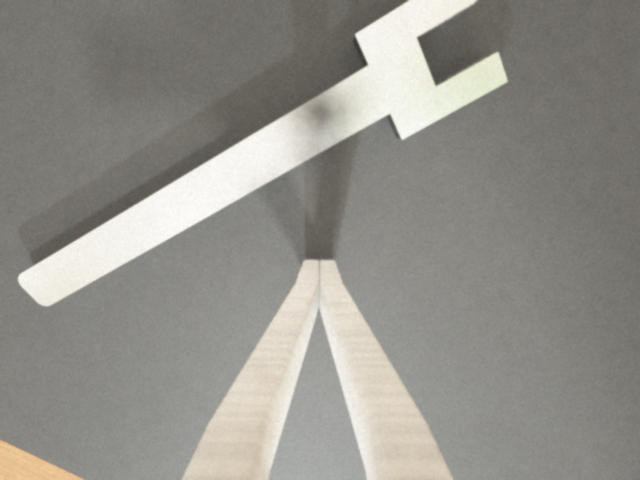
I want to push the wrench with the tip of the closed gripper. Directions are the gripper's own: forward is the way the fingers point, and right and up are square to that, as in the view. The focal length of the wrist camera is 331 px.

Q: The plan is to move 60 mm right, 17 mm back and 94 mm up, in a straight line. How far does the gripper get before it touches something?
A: All the way

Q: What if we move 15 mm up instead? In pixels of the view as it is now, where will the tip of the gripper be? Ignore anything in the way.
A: (319, 240)
